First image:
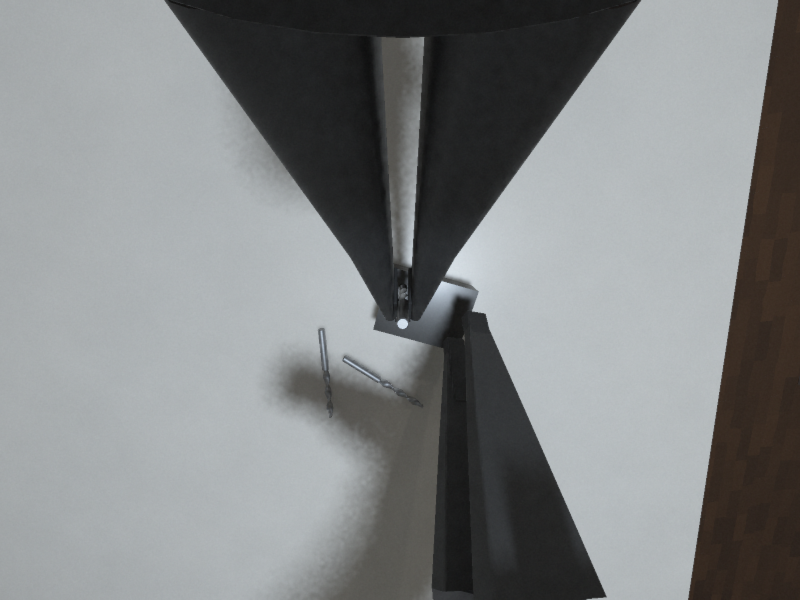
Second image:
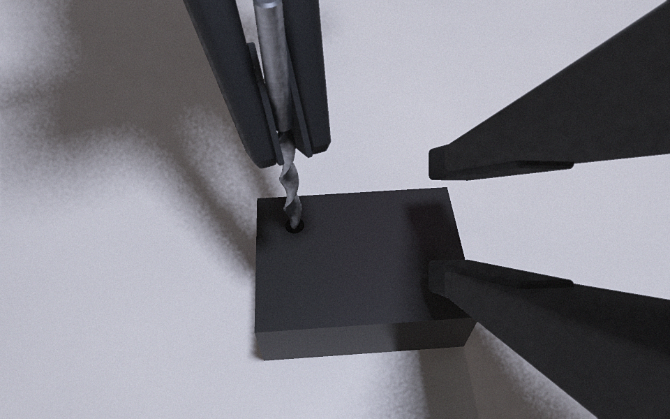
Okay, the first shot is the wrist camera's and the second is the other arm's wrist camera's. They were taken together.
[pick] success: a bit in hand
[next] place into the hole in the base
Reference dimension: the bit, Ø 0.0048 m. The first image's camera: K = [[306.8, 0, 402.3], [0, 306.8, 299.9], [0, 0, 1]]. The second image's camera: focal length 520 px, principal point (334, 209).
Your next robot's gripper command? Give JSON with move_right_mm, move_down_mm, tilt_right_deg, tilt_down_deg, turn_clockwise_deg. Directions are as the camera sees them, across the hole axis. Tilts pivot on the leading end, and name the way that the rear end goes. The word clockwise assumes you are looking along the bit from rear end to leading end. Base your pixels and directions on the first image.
{"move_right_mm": 0.0, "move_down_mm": 0.2, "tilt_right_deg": 0, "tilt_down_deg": 0, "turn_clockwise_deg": 0}
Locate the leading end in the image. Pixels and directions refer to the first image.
(402, 288)
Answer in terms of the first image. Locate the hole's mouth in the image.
(402, 287)
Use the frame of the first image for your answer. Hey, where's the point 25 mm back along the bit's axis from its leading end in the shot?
(402, 298)
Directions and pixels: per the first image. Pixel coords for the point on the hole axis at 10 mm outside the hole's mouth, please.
(402, 291)
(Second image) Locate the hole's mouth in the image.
(294, 225)
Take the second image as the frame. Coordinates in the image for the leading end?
(294, 221)
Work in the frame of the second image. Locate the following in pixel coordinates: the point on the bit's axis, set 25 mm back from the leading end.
(286, 160)
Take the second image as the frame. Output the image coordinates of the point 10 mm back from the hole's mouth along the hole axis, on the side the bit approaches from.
(292, 203)
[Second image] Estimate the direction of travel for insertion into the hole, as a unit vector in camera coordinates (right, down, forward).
[0.00, 0.58, 0.81]
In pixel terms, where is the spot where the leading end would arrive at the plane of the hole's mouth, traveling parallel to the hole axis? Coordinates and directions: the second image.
(294, 225)
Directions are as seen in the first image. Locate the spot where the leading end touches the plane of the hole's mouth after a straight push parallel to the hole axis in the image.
(402, 287)
